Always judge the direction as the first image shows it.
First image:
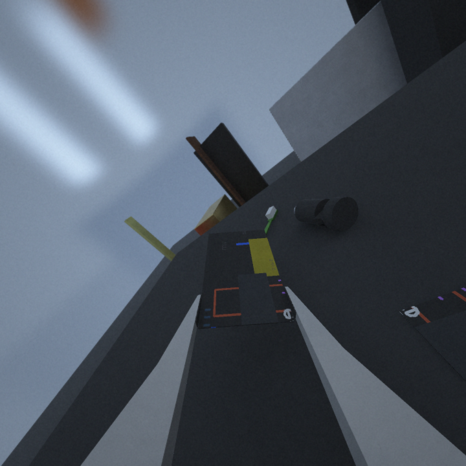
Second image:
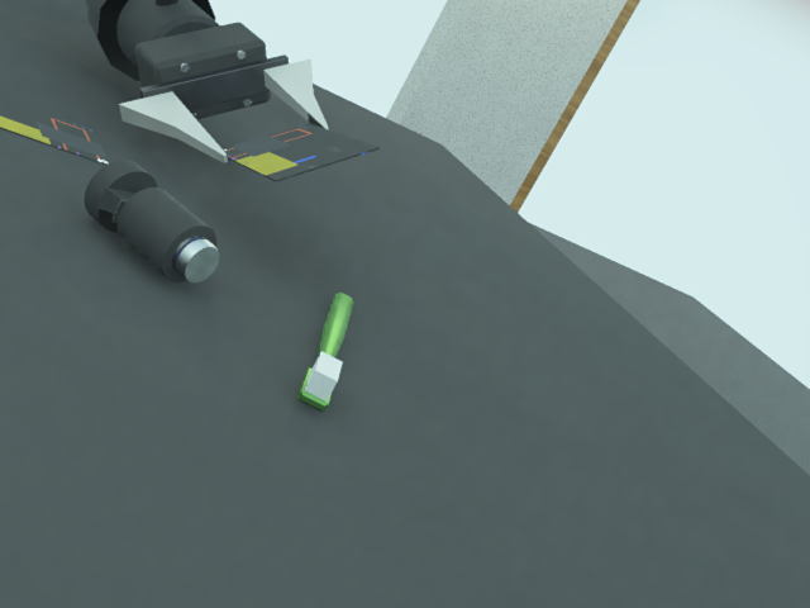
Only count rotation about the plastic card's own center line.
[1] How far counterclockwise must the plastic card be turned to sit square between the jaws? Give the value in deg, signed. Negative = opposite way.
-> 2

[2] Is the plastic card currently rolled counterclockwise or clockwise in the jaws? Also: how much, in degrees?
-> clockwise, 2°

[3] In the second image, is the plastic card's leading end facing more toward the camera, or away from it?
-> toward
